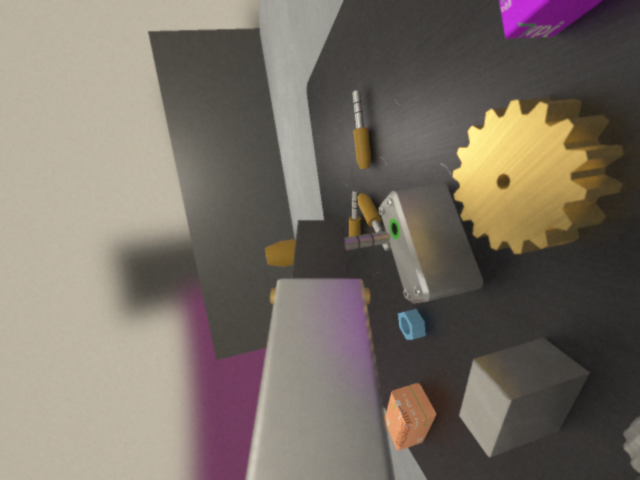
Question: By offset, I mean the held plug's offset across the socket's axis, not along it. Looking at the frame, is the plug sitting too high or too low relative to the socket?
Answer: Too low
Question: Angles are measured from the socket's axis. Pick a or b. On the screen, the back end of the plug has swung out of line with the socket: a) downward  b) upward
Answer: b
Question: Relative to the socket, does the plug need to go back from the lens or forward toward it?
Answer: Back from the lens, 3.5 mm.
